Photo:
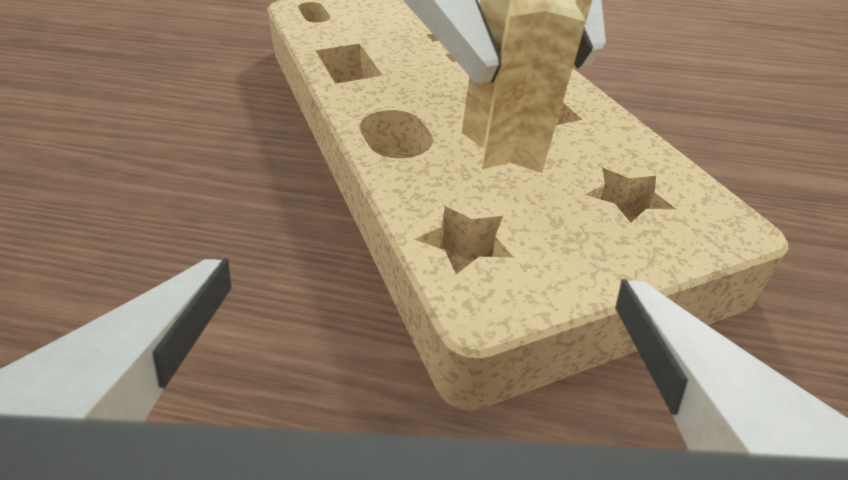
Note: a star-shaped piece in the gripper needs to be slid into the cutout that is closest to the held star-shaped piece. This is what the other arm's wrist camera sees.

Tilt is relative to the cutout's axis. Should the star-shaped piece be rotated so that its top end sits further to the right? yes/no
no

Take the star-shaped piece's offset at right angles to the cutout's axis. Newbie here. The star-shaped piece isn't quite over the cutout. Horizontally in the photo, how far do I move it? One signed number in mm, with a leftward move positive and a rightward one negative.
+7.4 mm

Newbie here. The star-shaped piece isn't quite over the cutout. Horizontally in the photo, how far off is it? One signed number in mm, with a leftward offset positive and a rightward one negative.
-7.4 mm

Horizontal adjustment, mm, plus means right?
-7.4 mm

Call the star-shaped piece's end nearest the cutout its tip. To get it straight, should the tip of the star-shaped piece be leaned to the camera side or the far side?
Lean it 4.7° to the camera side.

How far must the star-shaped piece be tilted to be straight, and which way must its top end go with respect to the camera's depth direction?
4.7 degrees, top end away from the camera

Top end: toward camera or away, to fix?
away

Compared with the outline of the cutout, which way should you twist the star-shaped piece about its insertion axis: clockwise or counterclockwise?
Twist it counterclockwise.

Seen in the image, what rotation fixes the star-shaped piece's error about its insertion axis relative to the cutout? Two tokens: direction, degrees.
anticlockwise 22.7
